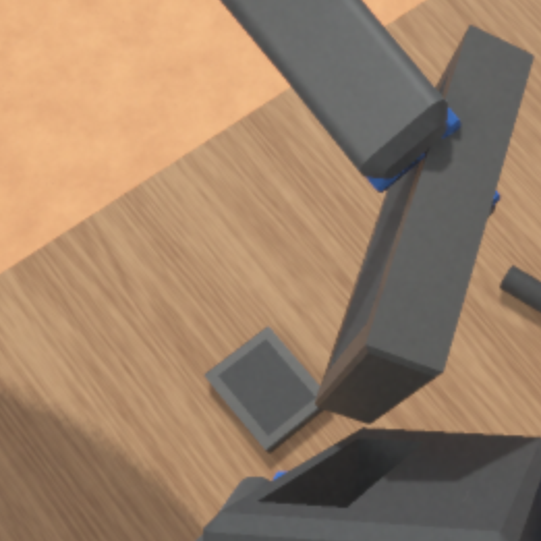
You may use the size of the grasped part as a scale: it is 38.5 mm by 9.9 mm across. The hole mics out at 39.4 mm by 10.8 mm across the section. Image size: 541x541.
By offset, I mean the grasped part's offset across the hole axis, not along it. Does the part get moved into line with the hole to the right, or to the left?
left
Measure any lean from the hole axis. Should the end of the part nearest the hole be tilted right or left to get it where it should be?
right
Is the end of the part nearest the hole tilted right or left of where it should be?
left
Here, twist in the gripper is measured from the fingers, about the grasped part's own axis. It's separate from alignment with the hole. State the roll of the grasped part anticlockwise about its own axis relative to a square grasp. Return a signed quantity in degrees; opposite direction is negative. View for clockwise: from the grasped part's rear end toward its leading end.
25
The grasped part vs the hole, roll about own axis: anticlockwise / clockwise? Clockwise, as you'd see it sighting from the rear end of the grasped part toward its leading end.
anticlockwise
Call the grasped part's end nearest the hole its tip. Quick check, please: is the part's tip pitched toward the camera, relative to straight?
Yes
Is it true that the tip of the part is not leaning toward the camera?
No
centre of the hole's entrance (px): (353, 466)
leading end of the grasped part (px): (368, 394)
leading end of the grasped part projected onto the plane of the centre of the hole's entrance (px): (367, 463)
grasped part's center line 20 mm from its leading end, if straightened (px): (370, 249)
